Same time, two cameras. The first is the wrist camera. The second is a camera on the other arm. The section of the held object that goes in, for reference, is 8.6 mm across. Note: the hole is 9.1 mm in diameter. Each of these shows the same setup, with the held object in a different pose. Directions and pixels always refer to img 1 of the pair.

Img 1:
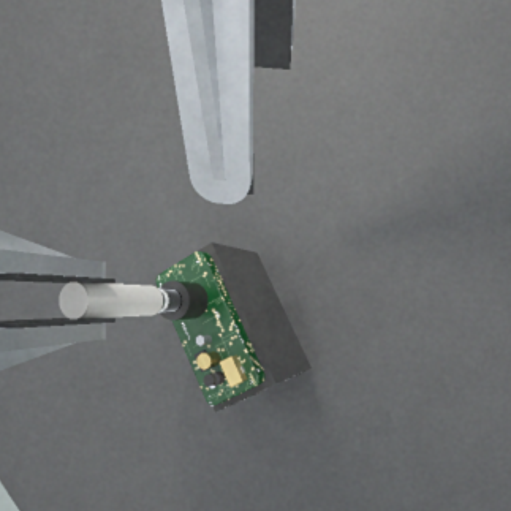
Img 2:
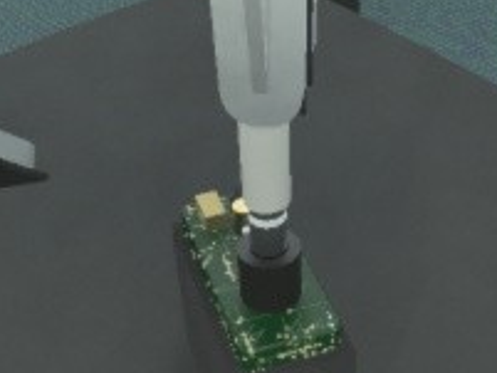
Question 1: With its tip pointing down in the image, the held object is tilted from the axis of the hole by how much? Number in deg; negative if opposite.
0.0

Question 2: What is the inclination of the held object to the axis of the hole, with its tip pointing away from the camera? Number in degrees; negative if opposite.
0.0

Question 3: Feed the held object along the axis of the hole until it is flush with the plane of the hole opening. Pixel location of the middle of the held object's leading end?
[172, 300]

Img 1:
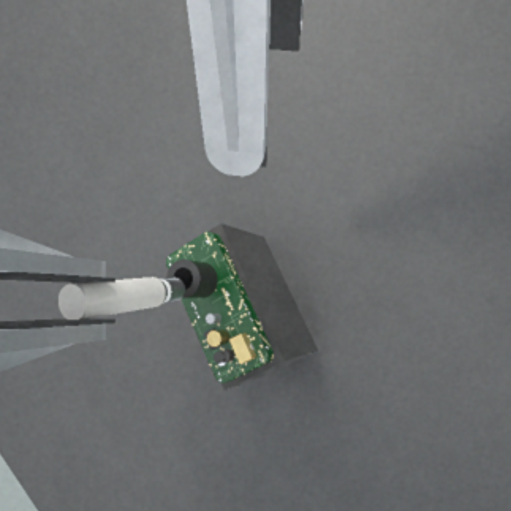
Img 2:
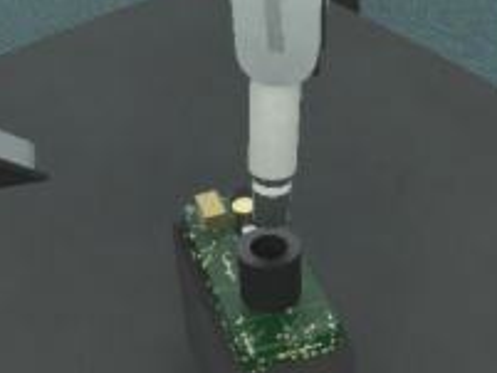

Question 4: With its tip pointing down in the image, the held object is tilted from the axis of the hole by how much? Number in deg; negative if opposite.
-5.6

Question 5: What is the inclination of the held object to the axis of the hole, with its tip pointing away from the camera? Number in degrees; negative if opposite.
-2.4

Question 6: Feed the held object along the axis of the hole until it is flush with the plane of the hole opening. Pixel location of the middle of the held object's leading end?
[182, 289]

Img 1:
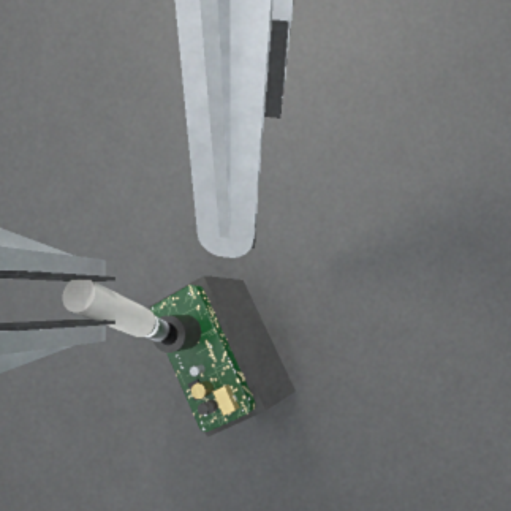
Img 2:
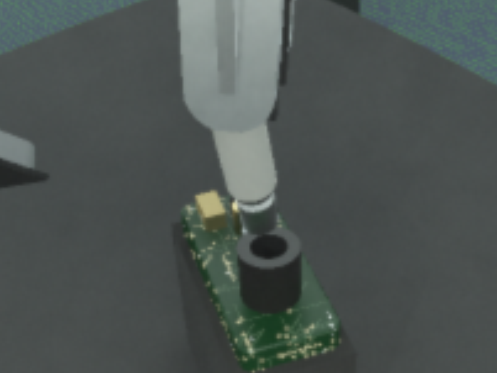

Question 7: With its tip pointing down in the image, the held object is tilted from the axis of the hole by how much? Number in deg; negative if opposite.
+14.3

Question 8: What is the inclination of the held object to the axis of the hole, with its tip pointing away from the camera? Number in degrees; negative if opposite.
+5.3

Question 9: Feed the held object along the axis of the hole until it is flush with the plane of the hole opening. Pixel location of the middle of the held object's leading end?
[170, 329]

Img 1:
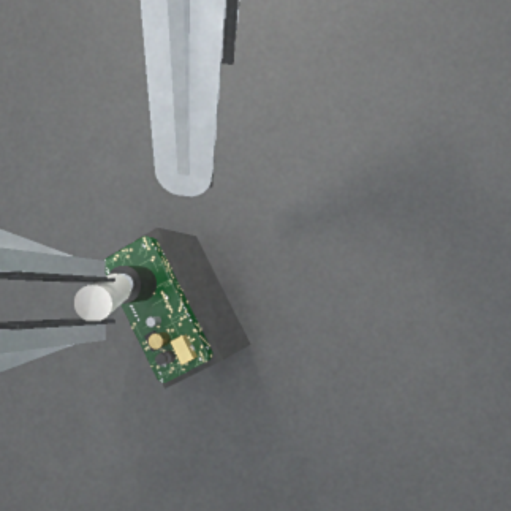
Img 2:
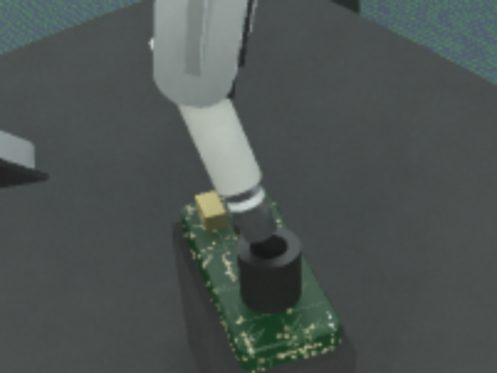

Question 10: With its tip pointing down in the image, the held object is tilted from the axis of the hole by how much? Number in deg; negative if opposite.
-5.7

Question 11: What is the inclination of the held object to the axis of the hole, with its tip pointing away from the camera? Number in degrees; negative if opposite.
+19.0

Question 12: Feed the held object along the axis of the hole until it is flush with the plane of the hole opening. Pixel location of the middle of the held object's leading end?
[127, 284]
